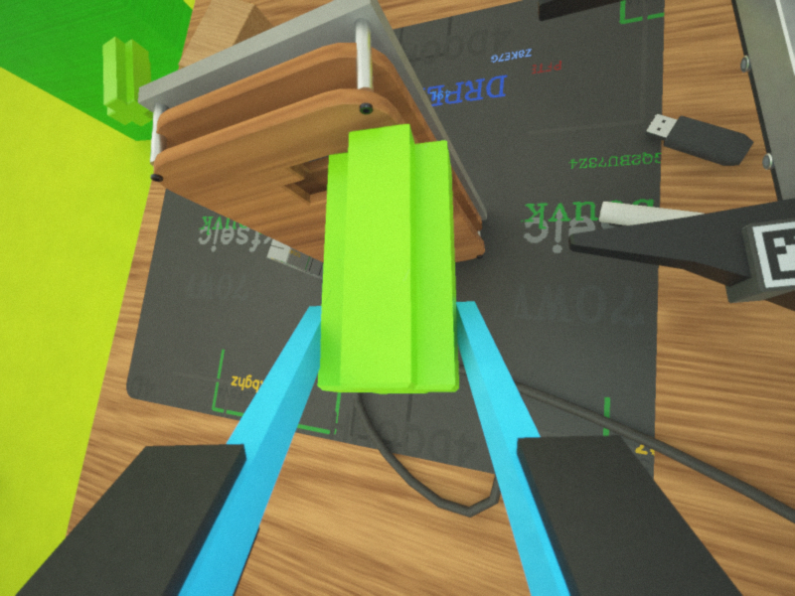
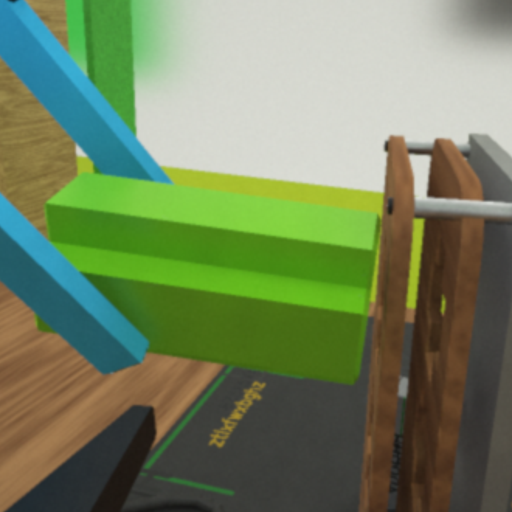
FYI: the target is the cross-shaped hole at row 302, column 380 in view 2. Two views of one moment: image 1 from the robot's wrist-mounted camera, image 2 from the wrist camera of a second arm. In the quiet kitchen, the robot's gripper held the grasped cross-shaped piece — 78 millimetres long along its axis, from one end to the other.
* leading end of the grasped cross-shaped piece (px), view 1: x=392, y=161
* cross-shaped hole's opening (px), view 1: x=338, y=185
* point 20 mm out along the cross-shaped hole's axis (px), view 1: x=340, y=232
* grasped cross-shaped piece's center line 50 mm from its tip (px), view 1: x=391, y=299
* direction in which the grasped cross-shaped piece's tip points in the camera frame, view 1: [0.00, -0.97, 0.26]
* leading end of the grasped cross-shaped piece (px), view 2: x=369, y=300
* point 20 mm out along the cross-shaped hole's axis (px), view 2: x=313, y=297
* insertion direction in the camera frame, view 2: [1.00, 0.07, -0.05]
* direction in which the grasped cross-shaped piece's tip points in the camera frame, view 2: [0.99, 0.14, -0.07]
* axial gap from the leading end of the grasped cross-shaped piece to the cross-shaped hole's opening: 3.7 mm
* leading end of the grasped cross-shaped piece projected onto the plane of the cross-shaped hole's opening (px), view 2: x=384, y=301
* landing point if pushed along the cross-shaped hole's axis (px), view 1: x=392, y=151
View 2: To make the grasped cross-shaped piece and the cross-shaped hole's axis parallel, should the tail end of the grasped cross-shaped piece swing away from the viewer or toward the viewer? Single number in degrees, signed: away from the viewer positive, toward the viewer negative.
-1
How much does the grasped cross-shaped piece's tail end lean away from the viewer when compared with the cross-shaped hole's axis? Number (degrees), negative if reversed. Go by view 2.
+1
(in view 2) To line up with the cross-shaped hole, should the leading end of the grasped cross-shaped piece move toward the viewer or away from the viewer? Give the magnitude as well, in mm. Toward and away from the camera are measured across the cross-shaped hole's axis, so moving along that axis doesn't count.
away, 31.2 mm
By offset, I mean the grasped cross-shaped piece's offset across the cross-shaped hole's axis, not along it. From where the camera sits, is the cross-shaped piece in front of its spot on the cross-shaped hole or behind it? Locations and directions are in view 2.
in front
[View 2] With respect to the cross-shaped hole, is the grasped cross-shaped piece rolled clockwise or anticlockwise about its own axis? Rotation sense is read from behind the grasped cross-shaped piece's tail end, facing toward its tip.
clockwise
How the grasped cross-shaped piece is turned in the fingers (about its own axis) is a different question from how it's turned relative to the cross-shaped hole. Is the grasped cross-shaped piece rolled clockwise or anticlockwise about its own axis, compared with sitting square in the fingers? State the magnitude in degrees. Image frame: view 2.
anticlockwise, 10°
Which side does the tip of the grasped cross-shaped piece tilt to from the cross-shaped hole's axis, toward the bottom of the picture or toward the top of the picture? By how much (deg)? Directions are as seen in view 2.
down, 4°
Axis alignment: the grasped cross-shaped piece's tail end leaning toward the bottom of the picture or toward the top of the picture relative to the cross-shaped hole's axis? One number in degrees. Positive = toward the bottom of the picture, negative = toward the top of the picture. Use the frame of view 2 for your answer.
-4
